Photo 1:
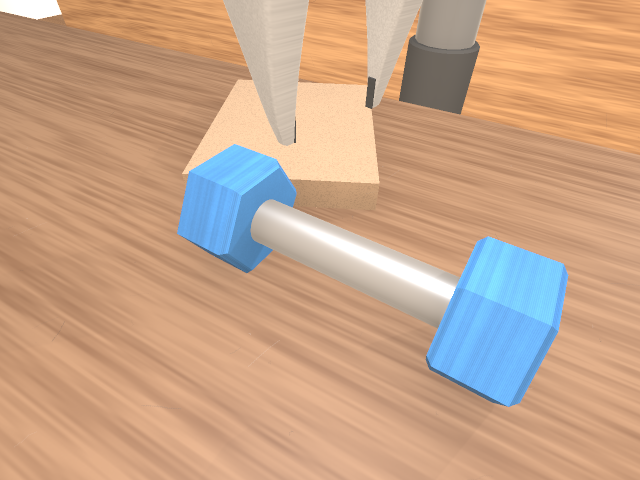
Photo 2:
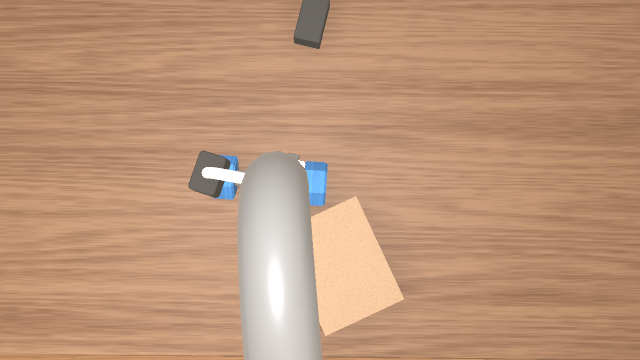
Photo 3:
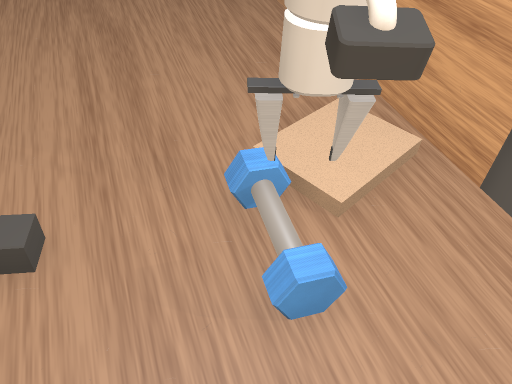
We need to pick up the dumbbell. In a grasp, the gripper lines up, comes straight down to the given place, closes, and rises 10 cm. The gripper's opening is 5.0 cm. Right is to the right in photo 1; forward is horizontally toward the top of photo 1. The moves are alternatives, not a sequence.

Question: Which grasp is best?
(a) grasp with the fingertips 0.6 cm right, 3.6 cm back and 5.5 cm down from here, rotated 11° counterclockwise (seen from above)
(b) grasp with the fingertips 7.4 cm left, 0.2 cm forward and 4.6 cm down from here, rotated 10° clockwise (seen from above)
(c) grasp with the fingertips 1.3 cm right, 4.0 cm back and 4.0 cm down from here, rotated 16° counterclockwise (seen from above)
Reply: (a)

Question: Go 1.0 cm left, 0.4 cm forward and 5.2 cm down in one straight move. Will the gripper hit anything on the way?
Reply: Yes

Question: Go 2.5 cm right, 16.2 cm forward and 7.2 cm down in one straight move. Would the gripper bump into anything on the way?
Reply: Yes.

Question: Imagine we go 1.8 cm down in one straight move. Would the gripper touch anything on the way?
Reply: No
